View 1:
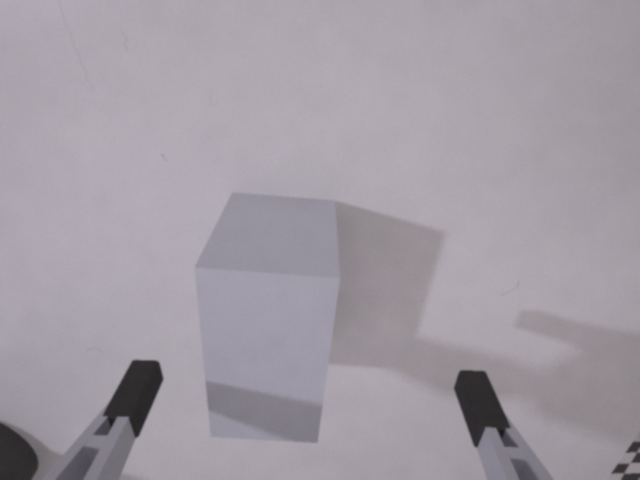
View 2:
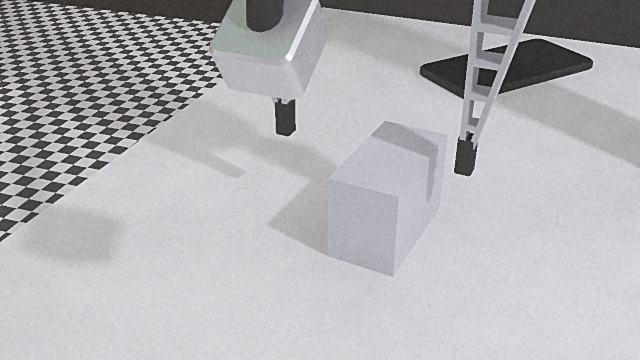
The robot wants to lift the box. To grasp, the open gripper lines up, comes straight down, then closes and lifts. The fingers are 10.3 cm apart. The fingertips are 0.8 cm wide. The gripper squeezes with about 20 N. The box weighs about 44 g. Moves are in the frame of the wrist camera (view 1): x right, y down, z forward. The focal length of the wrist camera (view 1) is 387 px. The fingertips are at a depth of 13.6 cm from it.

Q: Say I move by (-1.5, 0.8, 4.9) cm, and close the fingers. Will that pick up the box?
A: Yes.

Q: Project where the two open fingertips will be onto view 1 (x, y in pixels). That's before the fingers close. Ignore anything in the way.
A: (172, 353) and (387, 359)

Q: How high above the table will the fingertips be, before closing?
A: 1.2 cm

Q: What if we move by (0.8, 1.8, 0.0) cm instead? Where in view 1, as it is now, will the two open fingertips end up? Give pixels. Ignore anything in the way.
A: (186, 420) and (479, 428)

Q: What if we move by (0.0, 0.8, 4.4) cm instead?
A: (201, 354) and (422, 361)
